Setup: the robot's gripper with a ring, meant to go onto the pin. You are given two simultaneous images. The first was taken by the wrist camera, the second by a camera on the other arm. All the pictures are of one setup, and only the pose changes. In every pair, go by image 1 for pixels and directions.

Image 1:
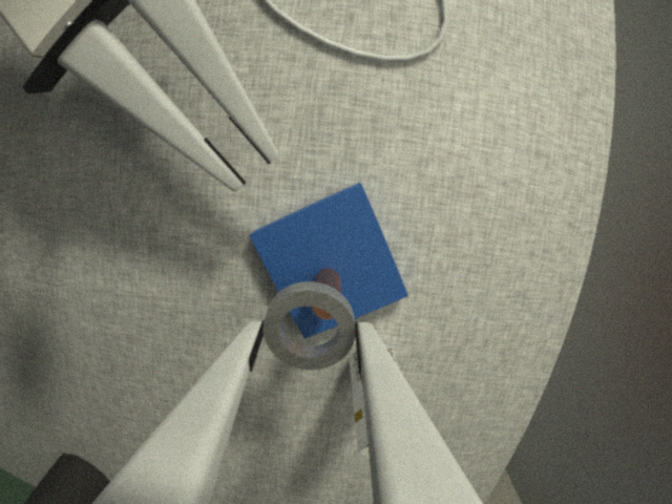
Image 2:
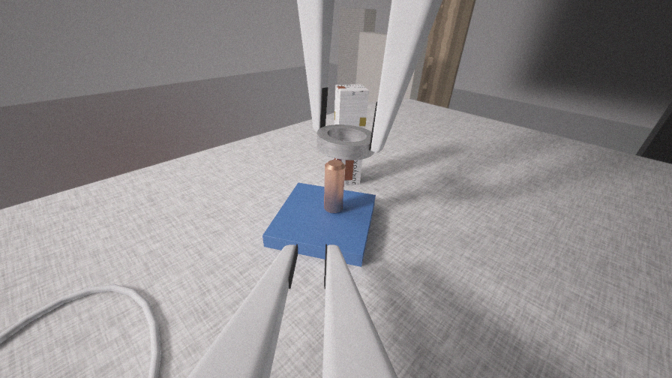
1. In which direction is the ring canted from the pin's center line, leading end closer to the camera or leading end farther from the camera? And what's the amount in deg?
closer, 3.1 deg

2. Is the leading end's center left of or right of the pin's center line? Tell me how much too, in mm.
left, 6.9 mm

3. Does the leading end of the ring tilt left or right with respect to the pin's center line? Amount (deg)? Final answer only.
right, 0.7 deg
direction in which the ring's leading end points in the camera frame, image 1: [0.00, -0.33, 0.95]

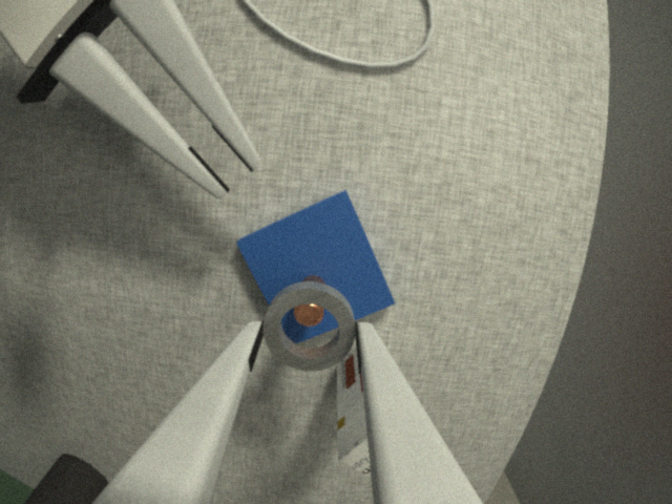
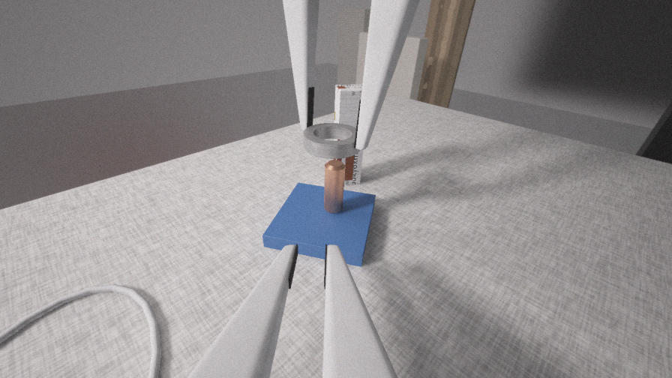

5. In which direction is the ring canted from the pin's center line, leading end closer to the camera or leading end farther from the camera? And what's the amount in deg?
farther, 0.1 deg

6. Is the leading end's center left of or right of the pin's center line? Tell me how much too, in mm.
right, 1.2 mm

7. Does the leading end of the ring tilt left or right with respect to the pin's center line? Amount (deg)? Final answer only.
left, 0.3 deg
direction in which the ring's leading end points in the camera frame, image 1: [-0.01, -0.25, 0.97]

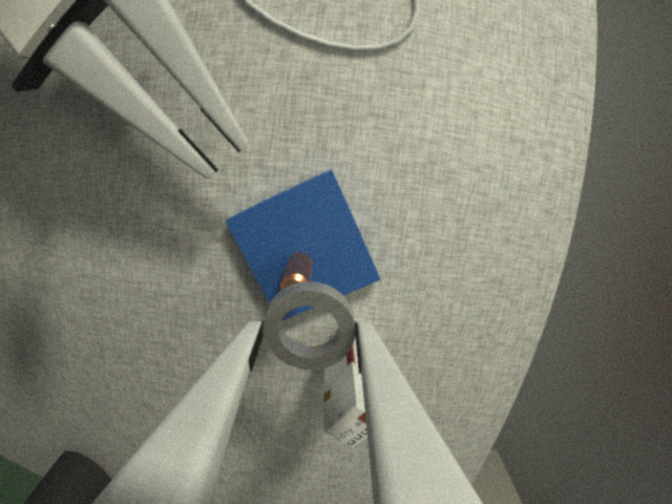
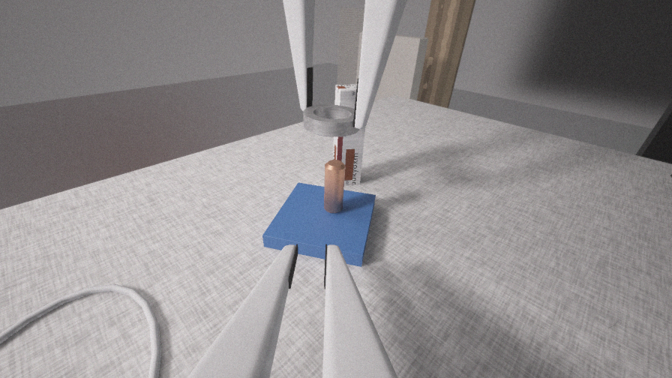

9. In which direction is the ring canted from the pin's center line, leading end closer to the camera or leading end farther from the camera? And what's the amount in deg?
closer, 1.4 deg

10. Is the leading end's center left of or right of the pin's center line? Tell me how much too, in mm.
right, 9.2 mm

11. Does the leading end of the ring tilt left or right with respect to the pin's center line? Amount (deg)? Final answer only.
right, 0.5 deg
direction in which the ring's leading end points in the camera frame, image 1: [0.00, -0.33, 0.95]

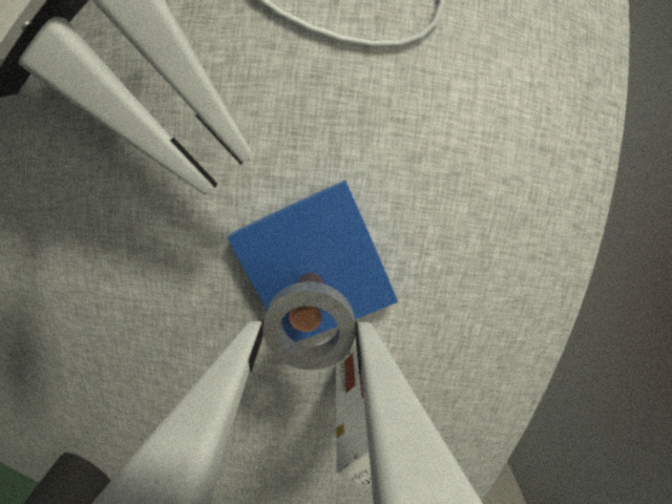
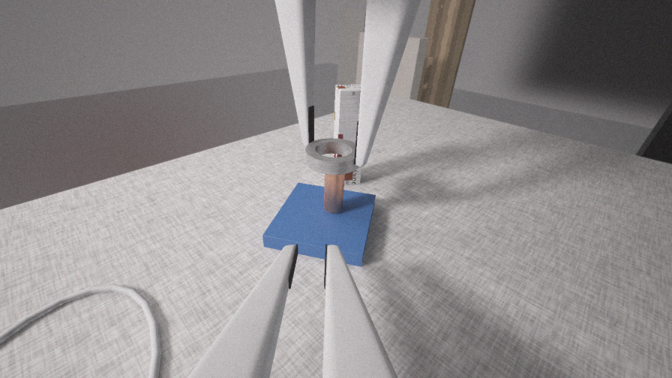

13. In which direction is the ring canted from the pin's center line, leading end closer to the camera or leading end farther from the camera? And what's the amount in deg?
0.0 deg

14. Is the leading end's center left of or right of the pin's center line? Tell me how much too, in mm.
right, 2.2 mm

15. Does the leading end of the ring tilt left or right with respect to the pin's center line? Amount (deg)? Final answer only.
0.0 deg
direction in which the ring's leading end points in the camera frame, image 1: [0.00, -0.32, 0.95]

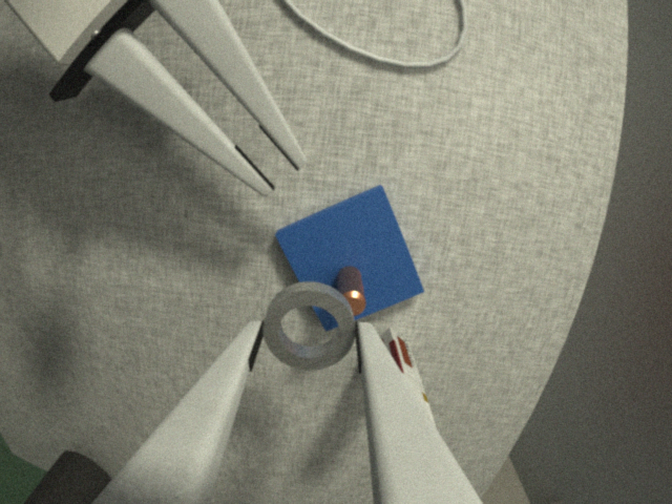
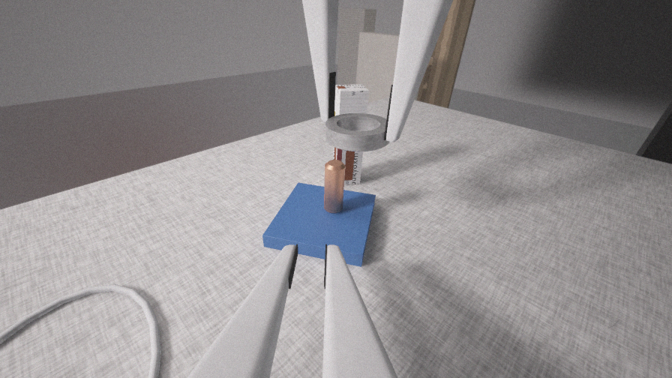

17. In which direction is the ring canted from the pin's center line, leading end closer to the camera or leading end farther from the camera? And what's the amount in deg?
farther, 1.0 deg

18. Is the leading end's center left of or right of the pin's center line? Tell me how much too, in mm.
left, 18.7 mm

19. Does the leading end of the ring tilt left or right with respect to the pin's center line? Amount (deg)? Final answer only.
left, 1.8 deg
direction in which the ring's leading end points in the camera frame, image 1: [-0.03, -0.31, 0.95]
